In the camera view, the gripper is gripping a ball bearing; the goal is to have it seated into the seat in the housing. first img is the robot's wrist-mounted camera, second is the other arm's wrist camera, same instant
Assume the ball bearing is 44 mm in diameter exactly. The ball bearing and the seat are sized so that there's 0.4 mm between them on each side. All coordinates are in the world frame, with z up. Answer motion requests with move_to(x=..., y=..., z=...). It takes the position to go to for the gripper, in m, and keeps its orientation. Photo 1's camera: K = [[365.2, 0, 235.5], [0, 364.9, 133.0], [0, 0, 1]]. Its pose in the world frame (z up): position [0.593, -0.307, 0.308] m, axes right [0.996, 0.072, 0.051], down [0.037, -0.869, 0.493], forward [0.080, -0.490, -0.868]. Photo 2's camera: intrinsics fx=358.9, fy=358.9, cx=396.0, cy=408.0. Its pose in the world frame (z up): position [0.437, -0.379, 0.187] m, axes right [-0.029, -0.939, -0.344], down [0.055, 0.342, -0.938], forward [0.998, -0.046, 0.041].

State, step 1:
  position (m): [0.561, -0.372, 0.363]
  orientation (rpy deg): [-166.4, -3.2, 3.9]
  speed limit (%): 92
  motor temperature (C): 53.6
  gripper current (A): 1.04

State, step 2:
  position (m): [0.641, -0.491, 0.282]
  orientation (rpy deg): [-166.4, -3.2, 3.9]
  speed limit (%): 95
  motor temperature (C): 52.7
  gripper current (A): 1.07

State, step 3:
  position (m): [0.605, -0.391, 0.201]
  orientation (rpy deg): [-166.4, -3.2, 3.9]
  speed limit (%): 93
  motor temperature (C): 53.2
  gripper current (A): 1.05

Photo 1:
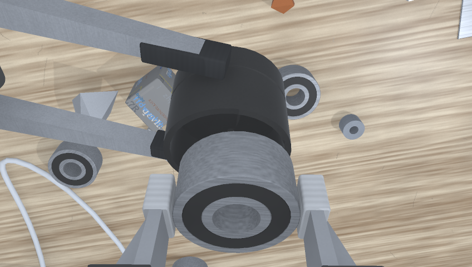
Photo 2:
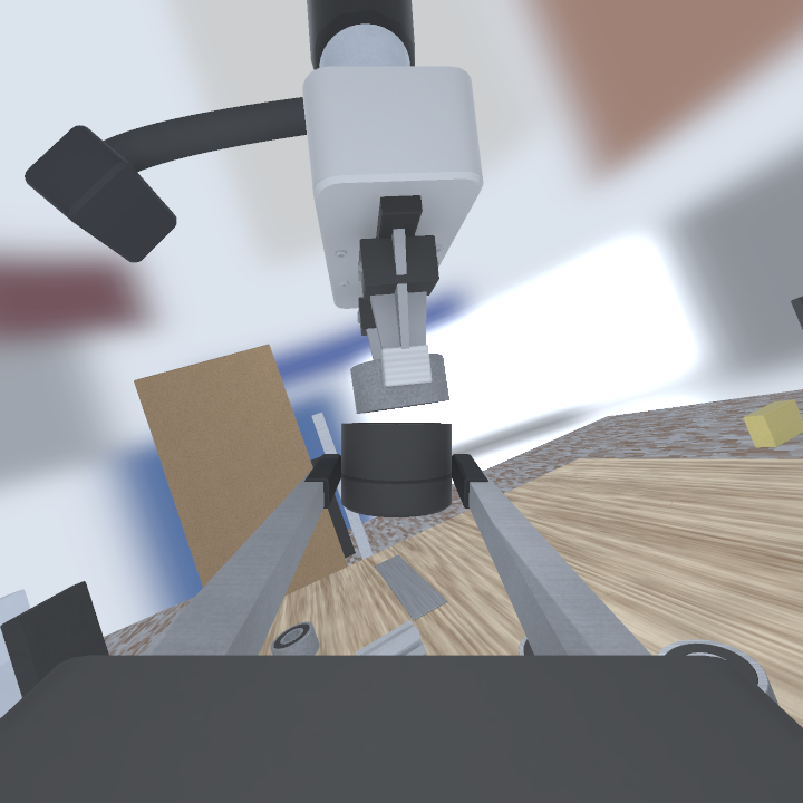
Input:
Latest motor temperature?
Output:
53.2 C
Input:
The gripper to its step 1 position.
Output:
move_to(x=0.561, y=-0.372, z=0.363)
